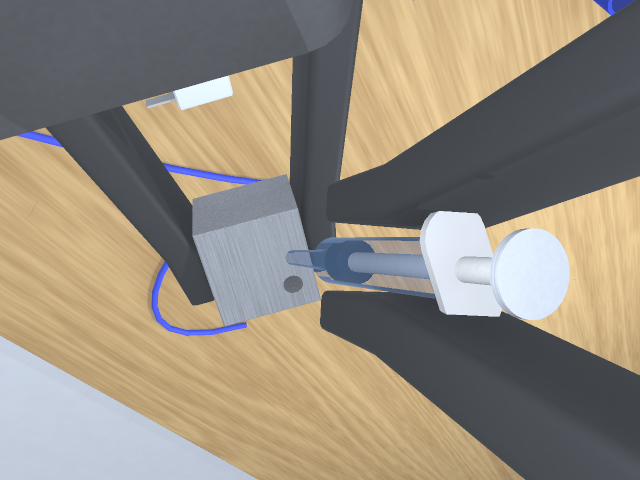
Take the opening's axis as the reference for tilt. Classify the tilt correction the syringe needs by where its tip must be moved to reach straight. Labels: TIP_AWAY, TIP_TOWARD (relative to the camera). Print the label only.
TIP_TOWARD
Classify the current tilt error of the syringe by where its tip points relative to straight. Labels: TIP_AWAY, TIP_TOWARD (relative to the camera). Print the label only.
TIP_AWAY
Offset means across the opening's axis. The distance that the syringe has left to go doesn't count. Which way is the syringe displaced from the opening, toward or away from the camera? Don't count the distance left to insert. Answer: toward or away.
toward
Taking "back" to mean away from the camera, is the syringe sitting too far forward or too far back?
too far forward
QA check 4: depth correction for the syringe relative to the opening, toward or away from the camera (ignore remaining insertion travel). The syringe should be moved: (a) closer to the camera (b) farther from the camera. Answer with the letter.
b
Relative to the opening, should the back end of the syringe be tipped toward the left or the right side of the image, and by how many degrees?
Toward the left side, 20 degrees
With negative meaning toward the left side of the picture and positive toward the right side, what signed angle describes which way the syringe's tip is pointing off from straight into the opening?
-20°
